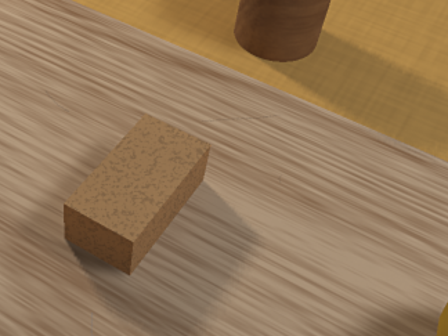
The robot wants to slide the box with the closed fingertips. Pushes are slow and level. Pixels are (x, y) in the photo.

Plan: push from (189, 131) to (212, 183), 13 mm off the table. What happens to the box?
It slides, and turns clockwise by about 30° (seen from above).
